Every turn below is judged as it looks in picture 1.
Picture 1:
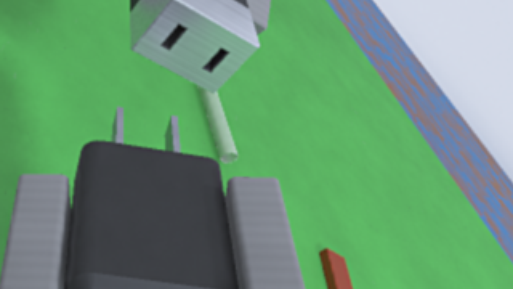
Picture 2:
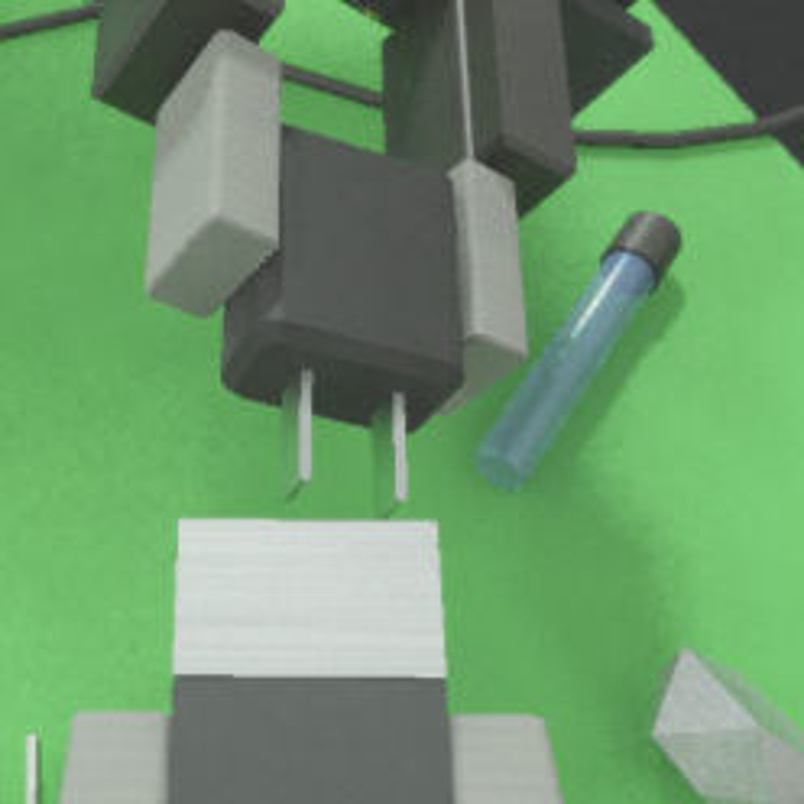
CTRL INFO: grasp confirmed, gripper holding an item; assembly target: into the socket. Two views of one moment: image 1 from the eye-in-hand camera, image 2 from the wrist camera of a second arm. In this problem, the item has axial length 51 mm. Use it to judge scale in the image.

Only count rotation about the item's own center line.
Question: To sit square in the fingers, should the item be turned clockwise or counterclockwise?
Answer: counterclockwise
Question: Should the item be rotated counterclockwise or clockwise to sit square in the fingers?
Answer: counterclockwise
